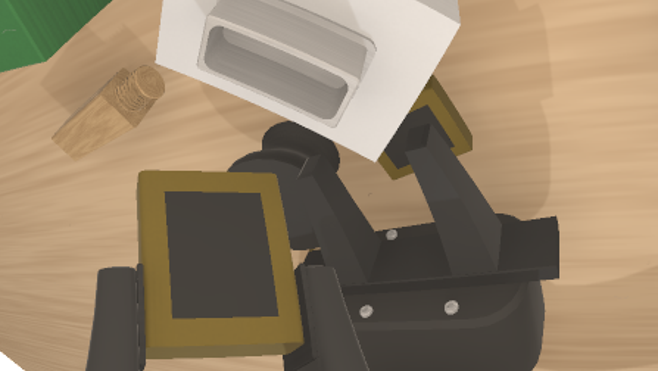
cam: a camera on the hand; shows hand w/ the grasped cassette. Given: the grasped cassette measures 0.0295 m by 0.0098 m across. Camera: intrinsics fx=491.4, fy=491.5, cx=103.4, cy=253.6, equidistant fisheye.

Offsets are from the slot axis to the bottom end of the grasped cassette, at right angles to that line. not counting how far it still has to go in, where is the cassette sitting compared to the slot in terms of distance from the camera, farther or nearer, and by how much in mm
farther, 16.4 mm
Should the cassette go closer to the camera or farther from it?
Closer
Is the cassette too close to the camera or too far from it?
Too far
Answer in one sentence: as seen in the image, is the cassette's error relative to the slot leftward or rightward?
Its error is leftward.
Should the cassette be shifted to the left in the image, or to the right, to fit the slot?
It should be shifted to the right.
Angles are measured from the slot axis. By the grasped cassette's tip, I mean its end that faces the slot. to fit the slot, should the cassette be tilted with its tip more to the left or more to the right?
right
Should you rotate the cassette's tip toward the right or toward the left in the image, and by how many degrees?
Toward the right, 30°
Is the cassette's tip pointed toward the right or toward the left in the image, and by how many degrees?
Toward the left, 30°
